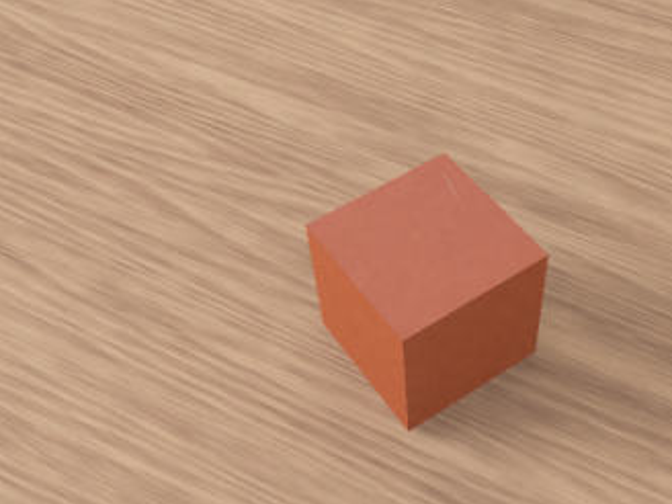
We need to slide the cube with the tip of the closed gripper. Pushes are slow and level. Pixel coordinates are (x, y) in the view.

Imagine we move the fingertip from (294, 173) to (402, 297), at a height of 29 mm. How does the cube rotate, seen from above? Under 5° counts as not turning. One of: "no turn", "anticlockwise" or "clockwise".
anticlockwise
